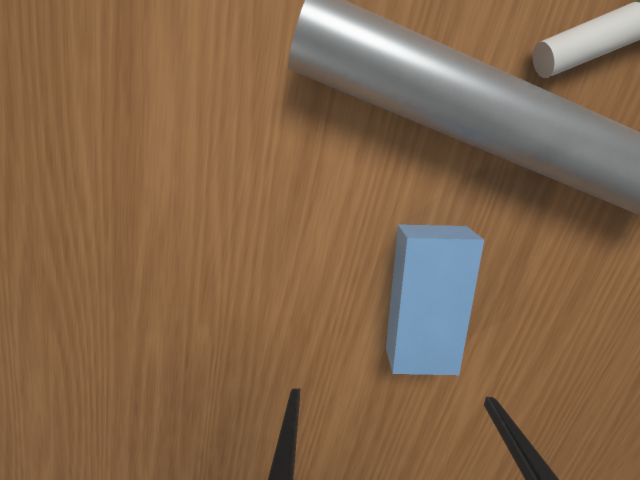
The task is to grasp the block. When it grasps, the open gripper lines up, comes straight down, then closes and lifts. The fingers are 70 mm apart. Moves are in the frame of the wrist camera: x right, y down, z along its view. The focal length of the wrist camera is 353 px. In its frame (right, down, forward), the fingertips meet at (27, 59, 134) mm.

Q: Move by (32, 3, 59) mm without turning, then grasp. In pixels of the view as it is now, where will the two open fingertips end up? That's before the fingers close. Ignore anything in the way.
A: (365, 350) and (492, 356)

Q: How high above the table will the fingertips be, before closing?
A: 27 mm

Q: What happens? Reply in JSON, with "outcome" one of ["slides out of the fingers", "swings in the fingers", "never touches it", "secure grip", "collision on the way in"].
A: {"outcome": "never touches it"}

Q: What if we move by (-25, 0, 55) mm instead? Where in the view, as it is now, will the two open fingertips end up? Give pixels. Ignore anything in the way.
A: (259, 348) and (390, 353)

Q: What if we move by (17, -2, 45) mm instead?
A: (339, 350) and (477, 356)

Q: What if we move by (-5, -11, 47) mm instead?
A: (295, 330) and (431, 336)

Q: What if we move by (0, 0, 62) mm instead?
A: (306, 344) and (432, 349)
